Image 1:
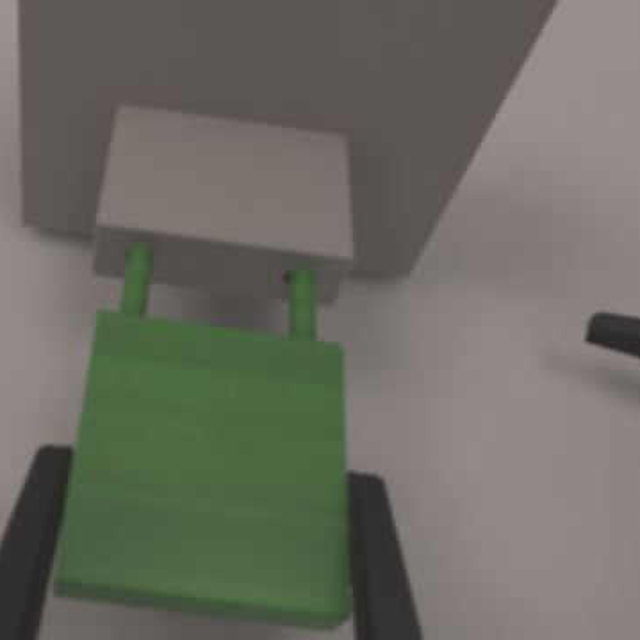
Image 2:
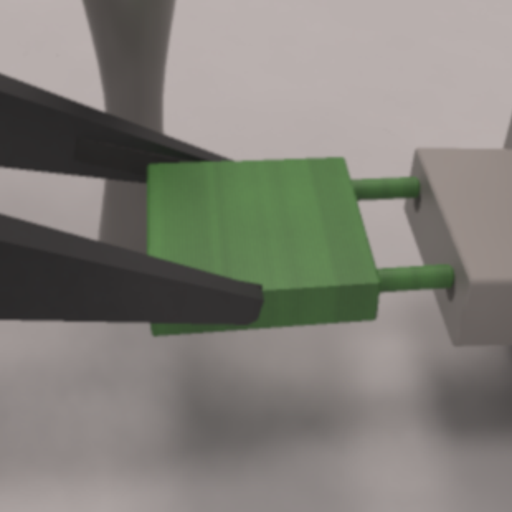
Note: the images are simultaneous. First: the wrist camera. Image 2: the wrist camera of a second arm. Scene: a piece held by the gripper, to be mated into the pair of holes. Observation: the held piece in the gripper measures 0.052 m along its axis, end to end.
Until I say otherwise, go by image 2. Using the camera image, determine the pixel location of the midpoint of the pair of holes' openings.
[432, 240]
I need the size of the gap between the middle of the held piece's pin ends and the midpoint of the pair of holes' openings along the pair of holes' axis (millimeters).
0 mm
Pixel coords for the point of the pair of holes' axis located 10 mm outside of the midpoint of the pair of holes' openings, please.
[381, 241]
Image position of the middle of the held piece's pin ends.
[434, 228]
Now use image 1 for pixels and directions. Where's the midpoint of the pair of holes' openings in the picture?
[219, 267]
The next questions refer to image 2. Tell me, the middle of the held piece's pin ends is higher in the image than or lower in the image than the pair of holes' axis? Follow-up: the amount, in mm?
Higher, 2 mm
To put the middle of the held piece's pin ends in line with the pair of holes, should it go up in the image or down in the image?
Down
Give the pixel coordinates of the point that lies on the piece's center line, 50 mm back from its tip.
[159, 244]
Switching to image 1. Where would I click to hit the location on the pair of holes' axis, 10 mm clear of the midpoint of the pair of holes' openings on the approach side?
[215, 319]
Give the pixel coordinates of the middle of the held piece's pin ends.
[222, 259]
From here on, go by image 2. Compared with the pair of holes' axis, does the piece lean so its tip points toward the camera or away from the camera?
Toward
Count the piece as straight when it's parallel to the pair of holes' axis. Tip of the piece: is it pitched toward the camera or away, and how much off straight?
Toward, 2°
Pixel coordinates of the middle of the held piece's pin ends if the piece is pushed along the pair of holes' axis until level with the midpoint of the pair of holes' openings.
[435, 228]
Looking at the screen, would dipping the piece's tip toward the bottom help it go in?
Yes
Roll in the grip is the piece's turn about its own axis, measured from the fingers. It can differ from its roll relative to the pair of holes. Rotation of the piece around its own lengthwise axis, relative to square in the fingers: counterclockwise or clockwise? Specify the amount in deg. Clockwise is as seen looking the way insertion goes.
Clockwise, 7 degrees
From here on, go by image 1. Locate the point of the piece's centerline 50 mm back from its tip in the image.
[199, 593]
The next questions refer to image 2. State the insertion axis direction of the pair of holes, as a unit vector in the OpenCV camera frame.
[0.98, -0.02, 0.21]
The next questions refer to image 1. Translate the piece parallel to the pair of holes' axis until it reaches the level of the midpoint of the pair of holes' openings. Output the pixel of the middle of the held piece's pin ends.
[222, 258]
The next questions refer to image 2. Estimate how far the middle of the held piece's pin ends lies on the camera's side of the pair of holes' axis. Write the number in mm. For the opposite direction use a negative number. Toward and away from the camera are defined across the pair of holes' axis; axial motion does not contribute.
2
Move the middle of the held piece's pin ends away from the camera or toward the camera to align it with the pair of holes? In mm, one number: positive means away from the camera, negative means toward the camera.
2
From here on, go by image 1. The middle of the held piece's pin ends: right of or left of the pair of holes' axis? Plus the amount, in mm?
0 mm
